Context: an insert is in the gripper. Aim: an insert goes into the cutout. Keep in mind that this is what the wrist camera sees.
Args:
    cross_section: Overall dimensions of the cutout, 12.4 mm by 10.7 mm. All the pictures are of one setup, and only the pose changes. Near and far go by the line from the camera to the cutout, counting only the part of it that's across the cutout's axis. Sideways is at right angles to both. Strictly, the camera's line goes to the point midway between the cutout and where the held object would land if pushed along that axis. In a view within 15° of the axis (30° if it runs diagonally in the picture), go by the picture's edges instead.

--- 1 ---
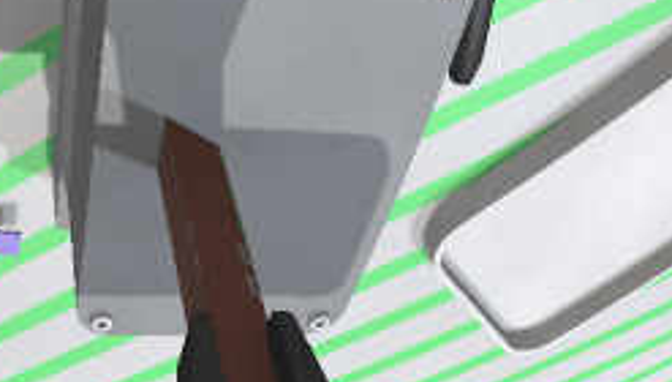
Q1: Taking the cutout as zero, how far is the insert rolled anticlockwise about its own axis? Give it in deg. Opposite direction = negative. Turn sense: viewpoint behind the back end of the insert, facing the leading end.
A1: 0.0

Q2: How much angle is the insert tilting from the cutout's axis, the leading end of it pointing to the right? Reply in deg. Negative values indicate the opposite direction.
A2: 0.0

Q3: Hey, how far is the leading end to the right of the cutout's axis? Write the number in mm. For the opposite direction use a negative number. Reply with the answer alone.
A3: 0.0

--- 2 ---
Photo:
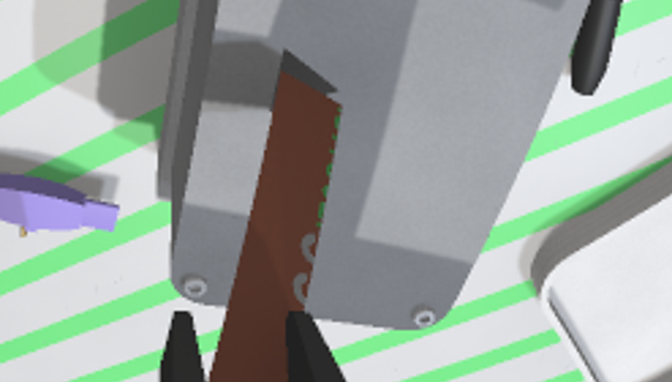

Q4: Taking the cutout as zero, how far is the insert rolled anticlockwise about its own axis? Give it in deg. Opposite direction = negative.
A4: 8.0

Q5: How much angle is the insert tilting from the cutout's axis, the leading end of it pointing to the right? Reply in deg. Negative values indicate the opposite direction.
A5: 19.8

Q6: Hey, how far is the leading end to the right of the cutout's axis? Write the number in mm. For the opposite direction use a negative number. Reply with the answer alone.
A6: 0.0

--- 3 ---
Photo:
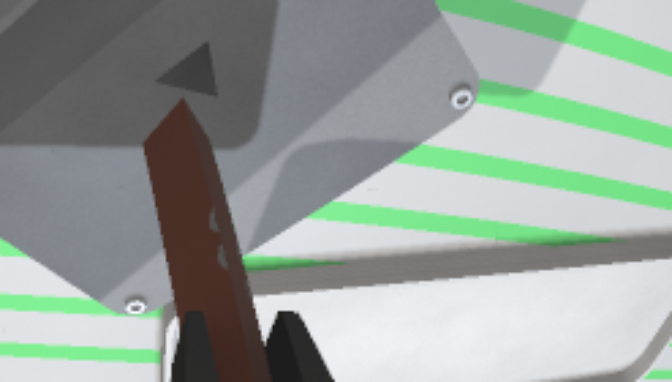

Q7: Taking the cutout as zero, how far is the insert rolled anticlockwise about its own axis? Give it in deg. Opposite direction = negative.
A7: 16.2

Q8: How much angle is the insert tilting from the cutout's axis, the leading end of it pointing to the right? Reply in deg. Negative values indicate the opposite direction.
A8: -0.1

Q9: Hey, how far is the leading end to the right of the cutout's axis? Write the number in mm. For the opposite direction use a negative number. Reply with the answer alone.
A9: -5.0
